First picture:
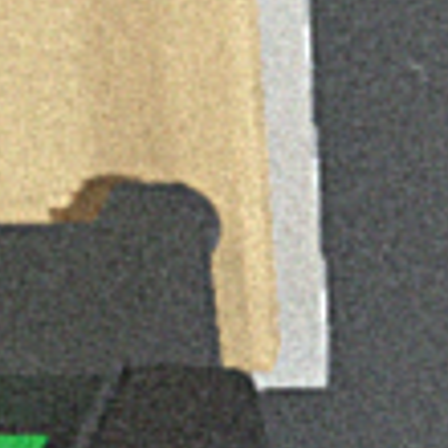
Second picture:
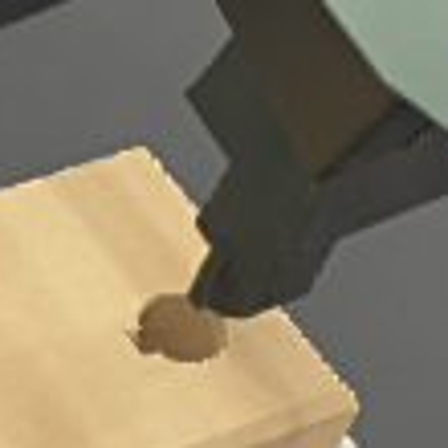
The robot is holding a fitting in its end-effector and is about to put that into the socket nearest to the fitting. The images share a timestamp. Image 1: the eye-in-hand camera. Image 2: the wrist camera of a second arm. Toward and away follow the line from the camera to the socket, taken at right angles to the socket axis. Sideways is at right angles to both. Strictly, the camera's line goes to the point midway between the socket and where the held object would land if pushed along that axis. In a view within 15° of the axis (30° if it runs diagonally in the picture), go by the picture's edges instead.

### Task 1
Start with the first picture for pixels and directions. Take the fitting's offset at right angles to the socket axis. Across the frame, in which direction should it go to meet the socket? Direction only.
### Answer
left
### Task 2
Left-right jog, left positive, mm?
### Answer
4 mm
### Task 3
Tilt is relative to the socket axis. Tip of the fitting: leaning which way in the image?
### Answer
Right
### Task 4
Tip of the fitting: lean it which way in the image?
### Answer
Left
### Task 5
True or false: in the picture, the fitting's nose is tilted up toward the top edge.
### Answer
True
